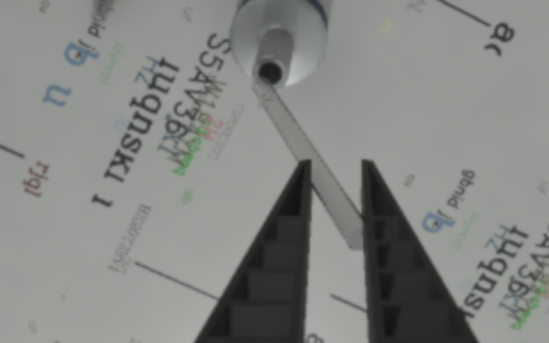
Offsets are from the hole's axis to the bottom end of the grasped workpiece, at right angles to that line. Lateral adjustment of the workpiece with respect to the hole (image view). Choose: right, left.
Right
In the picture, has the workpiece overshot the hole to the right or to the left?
It has overshot to the left.
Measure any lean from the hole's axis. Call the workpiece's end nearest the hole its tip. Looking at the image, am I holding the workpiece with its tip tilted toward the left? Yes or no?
Yes
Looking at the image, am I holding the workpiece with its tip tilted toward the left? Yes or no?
Yes
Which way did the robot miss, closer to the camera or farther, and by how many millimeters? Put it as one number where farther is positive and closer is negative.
+3.5 mm
